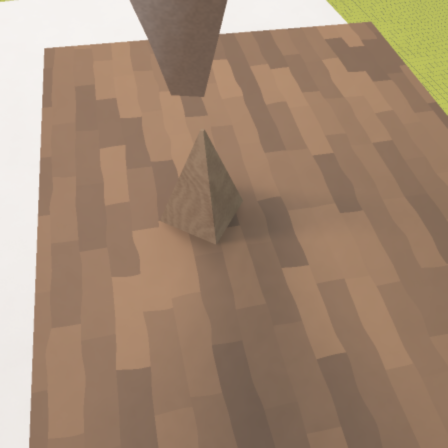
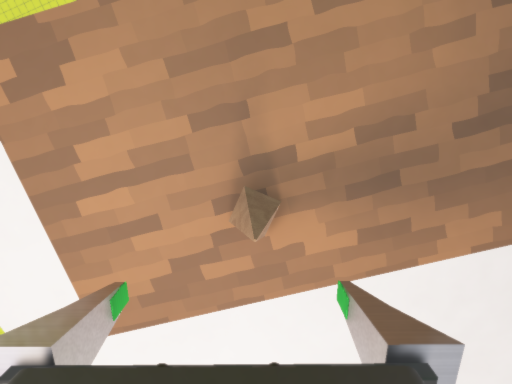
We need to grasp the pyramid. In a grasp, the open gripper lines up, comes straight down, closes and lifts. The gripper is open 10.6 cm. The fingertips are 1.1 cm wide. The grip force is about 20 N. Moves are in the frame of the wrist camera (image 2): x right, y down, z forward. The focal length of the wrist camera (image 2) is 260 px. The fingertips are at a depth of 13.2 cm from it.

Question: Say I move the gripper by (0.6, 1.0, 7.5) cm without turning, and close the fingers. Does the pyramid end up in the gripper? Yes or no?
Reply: No

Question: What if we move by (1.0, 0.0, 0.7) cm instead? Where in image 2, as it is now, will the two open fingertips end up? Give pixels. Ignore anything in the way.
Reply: (152, 285) and (350, 284)

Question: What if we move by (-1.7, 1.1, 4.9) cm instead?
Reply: (137, 279) and (290, 278)
